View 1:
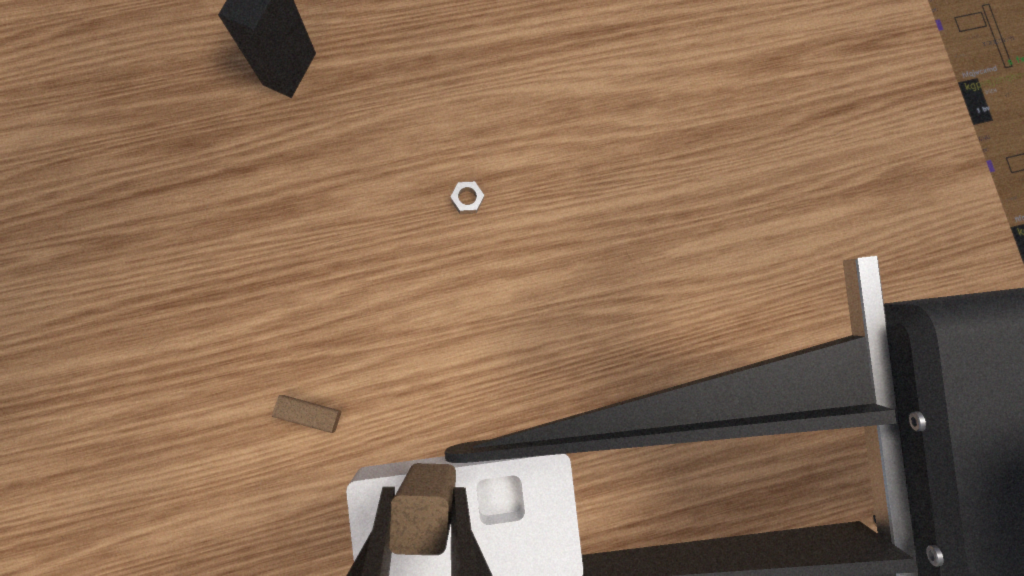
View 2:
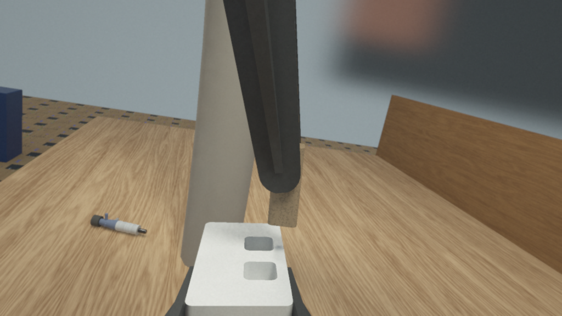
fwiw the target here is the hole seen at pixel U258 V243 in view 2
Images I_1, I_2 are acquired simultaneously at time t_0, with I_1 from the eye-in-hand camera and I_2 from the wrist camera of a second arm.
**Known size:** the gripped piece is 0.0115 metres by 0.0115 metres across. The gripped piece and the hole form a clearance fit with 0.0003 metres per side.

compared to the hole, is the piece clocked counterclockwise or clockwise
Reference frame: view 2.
clockwise
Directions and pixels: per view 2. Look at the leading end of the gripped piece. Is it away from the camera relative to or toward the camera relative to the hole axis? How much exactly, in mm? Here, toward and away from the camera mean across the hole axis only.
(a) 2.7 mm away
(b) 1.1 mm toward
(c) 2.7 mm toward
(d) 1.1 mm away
c
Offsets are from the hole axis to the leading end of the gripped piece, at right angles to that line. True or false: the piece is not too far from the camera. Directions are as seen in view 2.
True
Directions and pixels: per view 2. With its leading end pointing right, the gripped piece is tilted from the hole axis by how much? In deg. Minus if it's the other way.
-1
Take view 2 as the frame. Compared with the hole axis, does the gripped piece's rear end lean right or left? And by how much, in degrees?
Right, 1 deg
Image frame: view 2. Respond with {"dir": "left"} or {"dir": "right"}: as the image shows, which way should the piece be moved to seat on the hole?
{"dir": "left"}
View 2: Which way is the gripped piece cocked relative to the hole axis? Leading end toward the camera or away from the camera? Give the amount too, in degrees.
Toward, 2 deg
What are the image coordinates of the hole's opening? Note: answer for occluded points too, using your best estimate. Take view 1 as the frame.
x=424, y=510
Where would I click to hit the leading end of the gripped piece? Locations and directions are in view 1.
x=432, y=487
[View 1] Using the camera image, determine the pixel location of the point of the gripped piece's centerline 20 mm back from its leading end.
x=424, y=509
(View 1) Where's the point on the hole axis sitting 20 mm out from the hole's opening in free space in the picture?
x=419, y=536
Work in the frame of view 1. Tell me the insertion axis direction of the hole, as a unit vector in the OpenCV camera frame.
[-0.08, 0.03, 1.00]
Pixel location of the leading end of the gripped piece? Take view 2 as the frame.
x=282, y=220
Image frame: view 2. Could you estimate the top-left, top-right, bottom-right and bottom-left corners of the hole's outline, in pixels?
x=244, y=236, x=272, y=236, x=274, y=251, x=244, y=250
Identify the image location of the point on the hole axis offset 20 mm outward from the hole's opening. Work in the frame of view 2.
x=261, y=198
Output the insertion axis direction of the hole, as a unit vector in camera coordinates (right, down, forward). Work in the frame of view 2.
[-0.06, 0.96, 0.26]
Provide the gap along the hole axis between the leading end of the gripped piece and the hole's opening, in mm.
12.1 mm
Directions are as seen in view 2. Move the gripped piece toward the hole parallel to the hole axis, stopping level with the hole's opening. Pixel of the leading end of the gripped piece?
x=280, y=247
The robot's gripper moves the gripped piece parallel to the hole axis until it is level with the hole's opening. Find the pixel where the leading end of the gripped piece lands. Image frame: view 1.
x=433, y=475
